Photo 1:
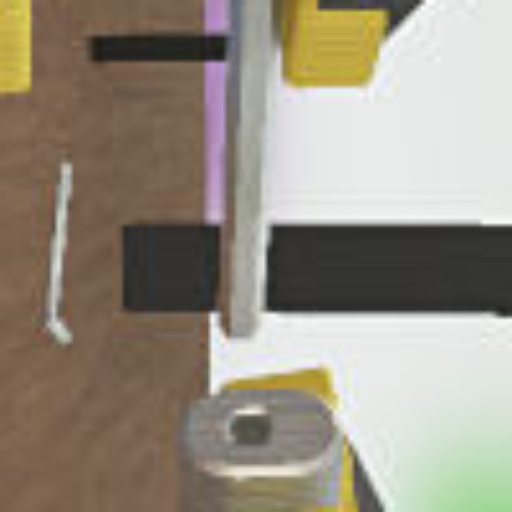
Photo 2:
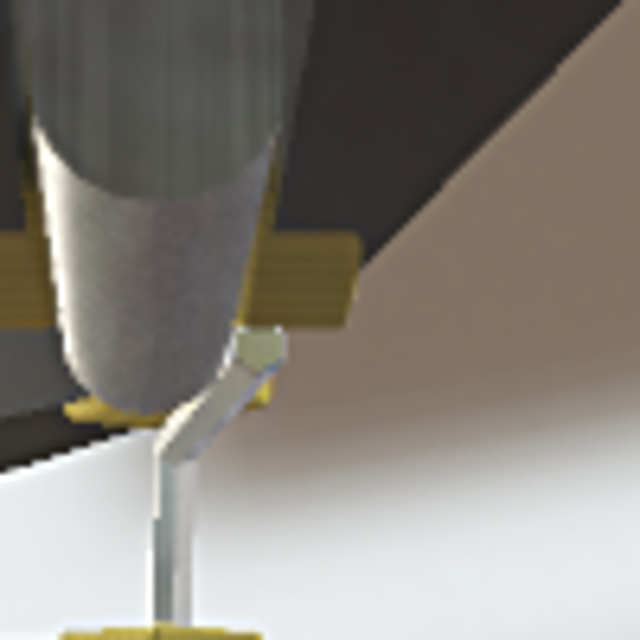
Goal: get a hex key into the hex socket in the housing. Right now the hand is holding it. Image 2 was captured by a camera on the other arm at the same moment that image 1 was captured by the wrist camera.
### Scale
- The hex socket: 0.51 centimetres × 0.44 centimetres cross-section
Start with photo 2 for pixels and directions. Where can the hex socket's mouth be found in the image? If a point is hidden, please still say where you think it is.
(146, 316)

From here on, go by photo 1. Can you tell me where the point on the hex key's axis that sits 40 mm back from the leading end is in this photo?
(253, 46)

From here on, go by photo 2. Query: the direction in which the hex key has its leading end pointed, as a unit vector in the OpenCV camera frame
[0.09, -0.07, -0.99]

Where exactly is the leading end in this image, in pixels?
(258, 346)

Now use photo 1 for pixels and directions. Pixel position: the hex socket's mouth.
(250, 426)

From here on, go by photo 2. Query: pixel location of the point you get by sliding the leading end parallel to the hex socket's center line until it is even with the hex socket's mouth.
(264, 327)

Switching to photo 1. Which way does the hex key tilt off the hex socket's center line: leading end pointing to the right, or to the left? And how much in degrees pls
Left, 2 degrees

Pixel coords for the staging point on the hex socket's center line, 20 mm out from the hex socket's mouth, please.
(249, 294)

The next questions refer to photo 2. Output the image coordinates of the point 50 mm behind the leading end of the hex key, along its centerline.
(184, 437)

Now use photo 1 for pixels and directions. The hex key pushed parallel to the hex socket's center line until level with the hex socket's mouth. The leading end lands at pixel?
(239, 367)

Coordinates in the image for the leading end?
(239, 327)

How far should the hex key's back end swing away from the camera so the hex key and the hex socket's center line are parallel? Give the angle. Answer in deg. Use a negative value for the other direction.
5

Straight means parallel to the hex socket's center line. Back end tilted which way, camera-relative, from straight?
Toward the camera.

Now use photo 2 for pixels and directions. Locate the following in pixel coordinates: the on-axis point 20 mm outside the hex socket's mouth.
(144, 372)

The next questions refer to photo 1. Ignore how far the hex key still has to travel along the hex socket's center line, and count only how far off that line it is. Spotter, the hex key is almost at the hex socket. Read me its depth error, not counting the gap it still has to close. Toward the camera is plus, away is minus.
-9 mm

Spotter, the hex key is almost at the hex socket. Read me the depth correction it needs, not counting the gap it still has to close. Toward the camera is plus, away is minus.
+9 mm

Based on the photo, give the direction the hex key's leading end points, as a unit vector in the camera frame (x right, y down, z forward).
[0.01, 0.65, 0.76]
